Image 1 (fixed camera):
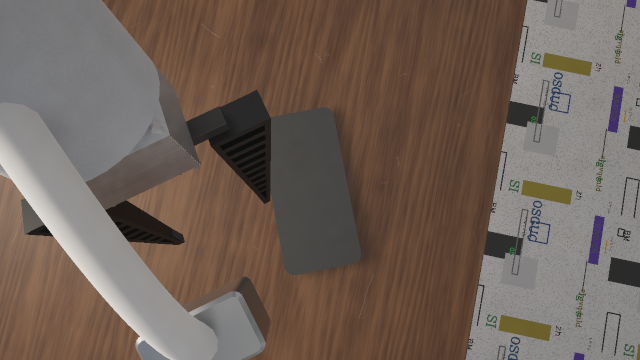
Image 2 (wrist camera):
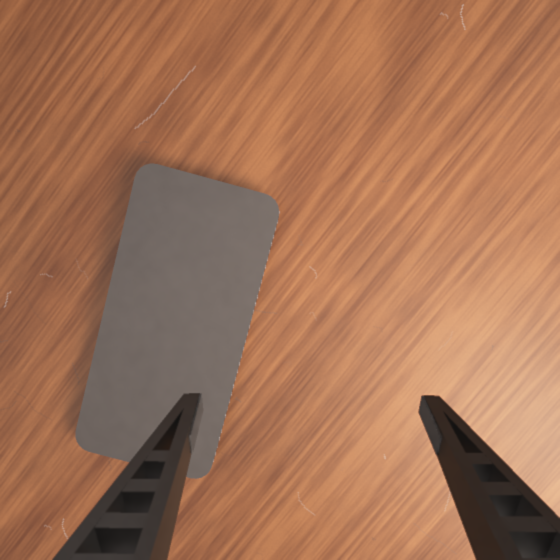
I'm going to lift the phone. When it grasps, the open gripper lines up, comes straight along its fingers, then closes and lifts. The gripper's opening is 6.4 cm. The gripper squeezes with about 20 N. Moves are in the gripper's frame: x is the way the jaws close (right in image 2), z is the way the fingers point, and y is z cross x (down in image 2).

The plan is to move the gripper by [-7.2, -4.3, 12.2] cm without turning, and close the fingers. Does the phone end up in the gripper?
No
